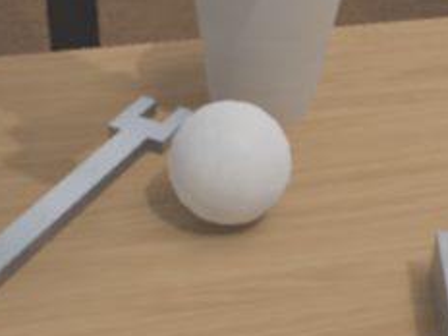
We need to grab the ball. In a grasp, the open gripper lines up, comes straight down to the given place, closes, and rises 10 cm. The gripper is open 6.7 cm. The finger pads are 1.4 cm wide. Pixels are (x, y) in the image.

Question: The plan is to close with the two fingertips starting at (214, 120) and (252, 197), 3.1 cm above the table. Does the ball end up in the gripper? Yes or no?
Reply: Yes
